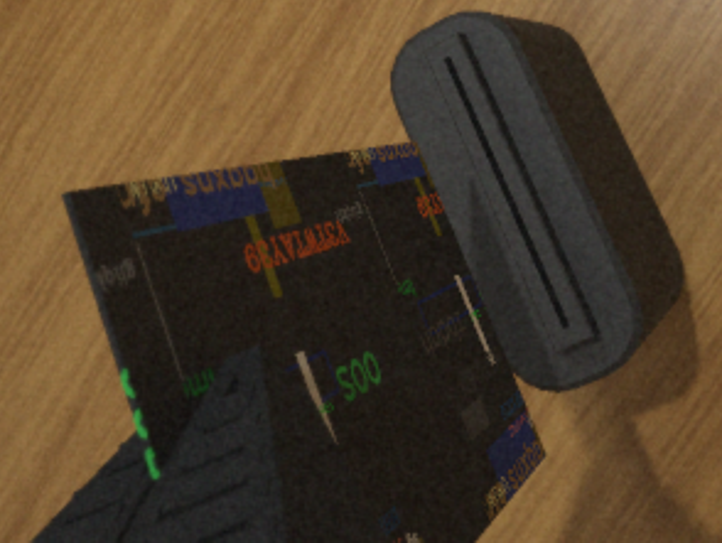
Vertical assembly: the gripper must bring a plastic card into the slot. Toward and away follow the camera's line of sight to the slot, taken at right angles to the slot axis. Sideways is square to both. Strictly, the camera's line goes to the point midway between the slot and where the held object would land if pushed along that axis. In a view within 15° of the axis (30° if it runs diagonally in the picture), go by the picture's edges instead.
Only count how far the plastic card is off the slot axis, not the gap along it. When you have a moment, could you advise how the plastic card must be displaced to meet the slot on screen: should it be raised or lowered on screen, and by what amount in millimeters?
Raised, 14.7 mm
